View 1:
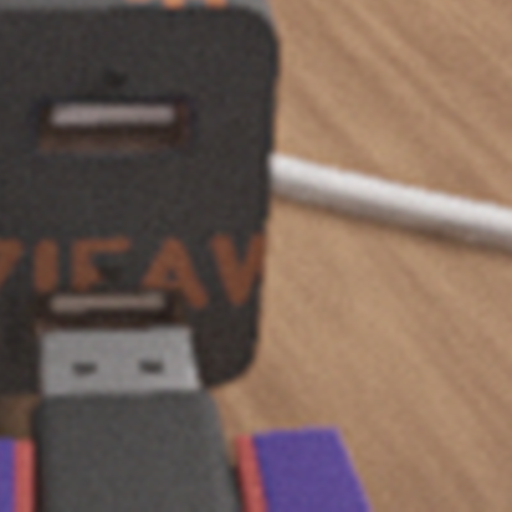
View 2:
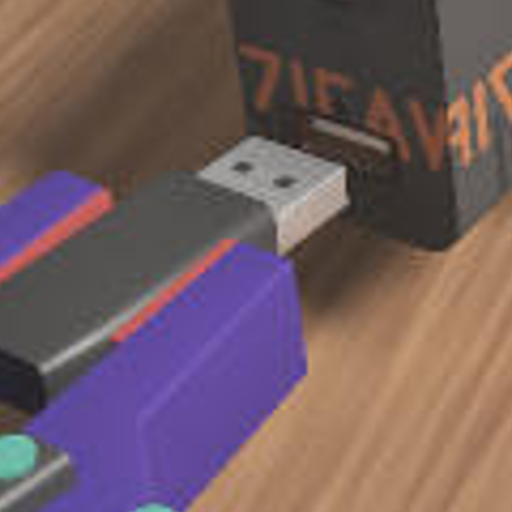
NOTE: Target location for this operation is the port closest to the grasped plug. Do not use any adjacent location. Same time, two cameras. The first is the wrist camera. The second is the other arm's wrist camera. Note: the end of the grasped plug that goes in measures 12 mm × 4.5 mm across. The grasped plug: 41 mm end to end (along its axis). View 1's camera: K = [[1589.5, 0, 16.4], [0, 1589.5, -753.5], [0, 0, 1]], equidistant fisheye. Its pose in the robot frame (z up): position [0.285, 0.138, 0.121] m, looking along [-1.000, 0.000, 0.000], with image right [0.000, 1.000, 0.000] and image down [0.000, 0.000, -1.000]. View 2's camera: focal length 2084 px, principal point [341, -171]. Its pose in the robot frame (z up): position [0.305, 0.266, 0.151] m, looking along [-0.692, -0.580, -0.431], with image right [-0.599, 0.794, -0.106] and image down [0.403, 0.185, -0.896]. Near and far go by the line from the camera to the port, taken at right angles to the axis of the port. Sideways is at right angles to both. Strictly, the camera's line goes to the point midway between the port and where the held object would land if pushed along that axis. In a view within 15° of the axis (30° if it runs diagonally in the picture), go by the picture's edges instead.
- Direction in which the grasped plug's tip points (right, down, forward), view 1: [-0.01, 0.09, 1.00]
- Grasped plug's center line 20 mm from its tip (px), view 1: [130, 494]
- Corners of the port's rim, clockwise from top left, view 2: [297, 111], [391, 142], [395, 180], [303, 148]
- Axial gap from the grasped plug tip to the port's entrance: 0.0076 m
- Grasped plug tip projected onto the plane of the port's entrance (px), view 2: [344, 131]
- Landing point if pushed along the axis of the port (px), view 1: [108, 300]
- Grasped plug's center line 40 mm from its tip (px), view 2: [18, 372]
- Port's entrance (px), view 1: [107, 315]
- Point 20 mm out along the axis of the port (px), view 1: [120, 461]
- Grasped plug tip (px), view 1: [113, 351]
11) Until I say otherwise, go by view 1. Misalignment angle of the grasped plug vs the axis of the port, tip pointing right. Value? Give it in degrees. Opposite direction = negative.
-1
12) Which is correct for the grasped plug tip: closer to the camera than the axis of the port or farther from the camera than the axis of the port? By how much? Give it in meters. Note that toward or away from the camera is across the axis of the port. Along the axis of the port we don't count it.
Closer, 0.0018 m
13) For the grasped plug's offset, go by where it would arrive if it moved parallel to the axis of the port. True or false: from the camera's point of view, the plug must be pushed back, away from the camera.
True
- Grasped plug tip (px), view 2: [300, 169]
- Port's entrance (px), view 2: [346, 145]
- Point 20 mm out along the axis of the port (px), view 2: [224, 249]
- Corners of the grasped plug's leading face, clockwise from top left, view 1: [41, 332], [186, 328], [184, 369], [40, 373]
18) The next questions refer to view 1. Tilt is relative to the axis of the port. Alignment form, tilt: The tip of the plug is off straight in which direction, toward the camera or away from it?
The tip is off straight by 5° away from the camera.
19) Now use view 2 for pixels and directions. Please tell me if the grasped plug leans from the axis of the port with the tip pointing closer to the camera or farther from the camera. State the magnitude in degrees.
Farther, 4°
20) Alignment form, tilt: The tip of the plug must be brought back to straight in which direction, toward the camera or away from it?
The tip must be brought back 4° toward the camera.
